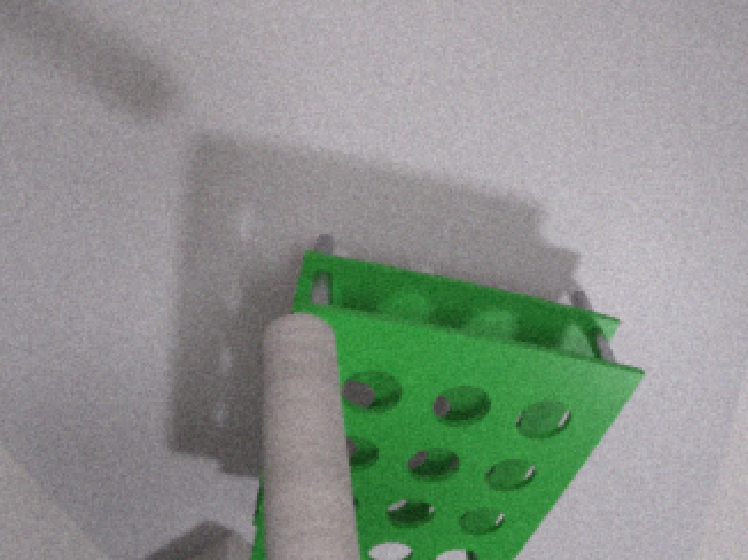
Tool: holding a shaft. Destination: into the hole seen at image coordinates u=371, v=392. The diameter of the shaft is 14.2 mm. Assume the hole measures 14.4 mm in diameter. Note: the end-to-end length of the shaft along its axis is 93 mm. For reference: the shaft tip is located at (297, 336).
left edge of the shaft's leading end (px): (267, 338)
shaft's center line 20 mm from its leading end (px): (302, 417)
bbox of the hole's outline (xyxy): [341, 369, 402, 414]
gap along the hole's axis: 12 mm
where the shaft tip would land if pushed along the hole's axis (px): (300, 299)
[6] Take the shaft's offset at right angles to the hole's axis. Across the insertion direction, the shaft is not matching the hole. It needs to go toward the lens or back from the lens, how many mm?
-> Back from the lens, 27 mm.
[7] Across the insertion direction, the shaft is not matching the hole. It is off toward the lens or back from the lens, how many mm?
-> Toward the lens, 27 mm.
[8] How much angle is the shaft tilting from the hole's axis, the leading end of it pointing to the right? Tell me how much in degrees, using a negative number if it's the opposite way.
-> -5
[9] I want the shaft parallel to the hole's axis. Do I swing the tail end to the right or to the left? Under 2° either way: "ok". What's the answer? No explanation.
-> left
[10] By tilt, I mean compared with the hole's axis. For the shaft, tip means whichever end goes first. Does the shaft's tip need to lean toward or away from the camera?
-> It needs to lean away from the camera.
